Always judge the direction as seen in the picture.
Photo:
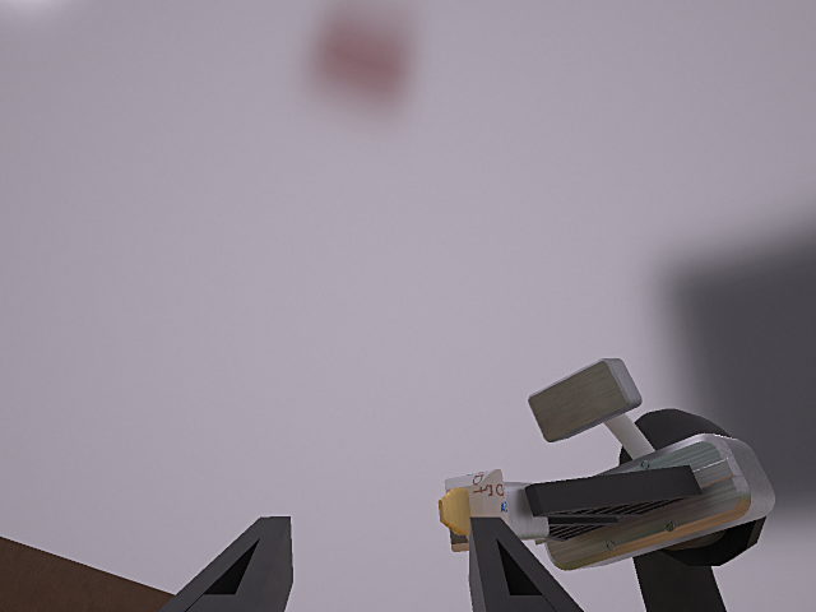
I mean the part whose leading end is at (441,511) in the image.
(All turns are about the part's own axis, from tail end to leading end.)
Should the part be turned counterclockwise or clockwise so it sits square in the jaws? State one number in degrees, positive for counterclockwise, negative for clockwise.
11
